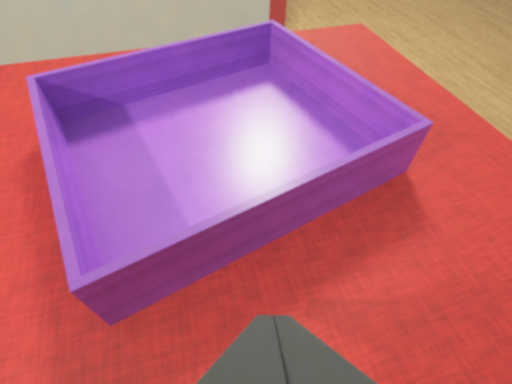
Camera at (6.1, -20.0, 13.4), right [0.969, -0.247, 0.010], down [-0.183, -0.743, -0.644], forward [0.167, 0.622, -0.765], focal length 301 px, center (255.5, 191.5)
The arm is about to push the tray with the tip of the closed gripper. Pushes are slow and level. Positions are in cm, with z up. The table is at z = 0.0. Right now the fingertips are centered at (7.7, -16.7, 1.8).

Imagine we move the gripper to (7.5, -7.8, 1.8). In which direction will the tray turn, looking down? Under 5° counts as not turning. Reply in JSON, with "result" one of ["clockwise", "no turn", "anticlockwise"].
{"result": "no turn"}
